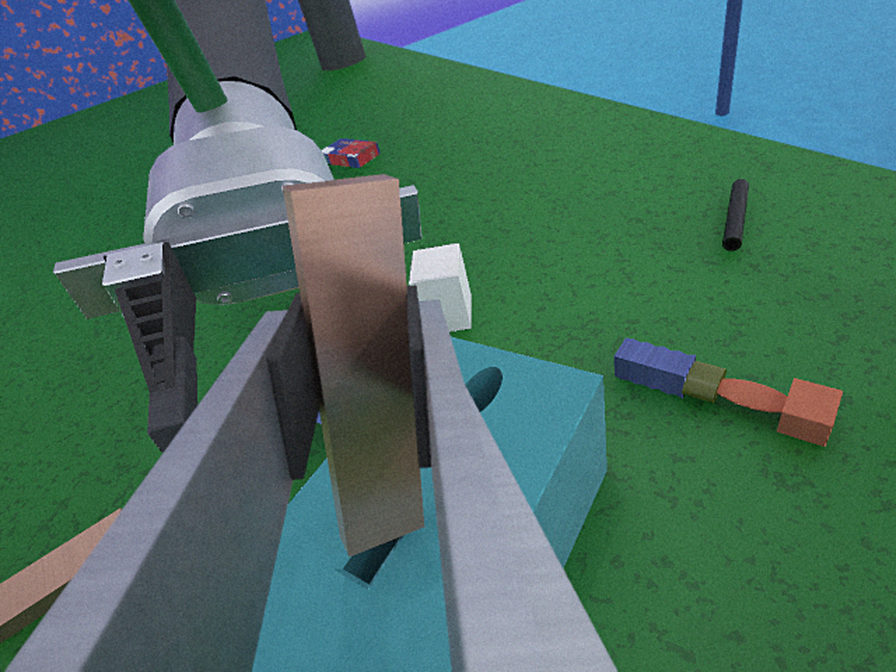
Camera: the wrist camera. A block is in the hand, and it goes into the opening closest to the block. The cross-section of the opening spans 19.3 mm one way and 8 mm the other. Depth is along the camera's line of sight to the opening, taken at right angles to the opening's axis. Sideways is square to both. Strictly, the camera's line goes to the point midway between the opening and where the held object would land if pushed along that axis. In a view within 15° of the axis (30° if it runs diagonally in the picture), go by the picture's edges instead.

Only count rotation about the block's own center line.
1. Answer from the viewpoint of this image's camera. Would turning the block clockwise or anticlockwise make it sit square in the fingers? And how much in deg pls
clockwise, 21.7°

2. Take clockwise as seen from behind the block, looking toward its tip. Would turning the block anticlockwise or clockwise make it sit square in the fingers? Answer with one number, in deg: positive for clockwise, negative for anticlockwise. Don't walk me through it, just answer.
21.7

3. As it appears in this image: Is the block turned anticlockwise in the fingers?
yes

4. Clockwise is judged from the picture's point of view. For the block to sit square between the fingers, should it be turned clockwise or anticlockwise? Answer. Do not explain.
clockwise
